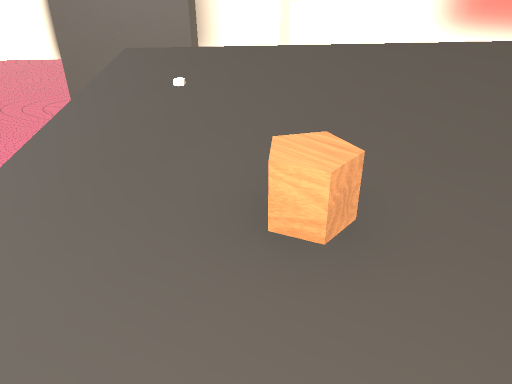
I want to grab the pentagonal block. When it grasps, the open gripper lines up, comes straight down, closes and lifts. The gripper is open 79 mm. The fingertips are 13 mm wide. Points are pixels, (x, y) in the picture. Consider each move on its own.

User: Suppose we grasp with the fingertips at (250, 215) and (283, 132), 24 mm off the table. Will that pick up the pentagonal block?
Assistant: Yes

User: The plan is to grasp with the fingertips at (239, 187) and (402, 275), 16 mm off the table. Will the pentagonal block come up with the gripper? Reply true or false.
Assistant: false

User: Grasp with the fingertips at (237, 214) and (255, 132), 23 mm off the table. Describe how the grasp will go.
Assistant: The fingers miss it, and close on air.

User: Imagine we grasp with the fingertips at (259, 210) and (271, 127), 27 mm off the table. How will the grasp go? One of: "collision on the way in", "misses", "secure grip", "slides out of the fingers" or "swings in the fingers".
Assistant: secure grip

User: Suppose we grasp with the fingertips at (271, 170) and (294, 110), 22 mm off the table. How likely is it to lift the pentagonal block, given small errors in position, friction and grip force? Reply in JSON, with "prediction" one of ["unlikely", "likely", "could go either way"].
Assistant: {"prediction": "unlikely"}

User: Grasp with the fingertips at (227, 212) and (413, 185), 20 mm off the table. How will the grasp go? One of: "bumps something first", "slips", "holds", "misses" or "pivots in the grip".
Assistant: slips

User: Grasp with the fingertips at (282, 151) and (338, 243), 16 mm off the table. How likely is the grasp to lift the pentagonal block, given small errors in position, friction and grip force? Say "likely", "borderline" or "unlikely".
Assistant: likely

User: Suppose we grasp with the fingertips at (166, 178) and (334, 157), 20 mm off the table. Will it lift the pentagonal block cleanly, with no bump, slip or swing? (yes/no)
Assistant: no

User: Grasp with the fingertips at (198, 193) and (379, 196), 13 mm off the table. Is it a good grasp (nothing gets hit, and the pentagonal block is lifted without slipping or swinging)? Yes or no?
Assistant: Yes

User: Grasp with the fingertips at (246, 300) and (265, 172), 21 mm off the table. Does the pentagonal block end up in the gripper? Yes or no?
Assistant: No
